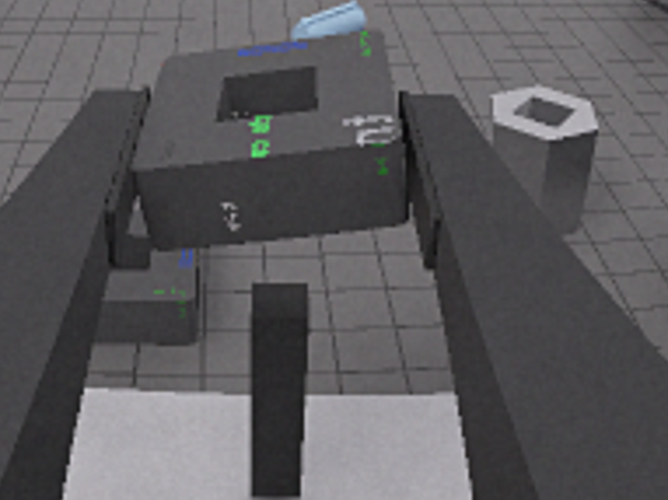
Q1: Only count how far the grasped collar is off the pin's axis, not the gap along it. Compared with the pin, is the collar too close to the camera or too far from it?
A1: Too far
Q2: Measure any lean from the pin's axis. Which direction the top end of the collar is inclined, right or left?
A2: It is inclined to the left.
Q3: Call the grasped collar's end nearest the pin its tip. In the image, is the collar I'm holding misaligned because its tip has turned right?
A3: Yes
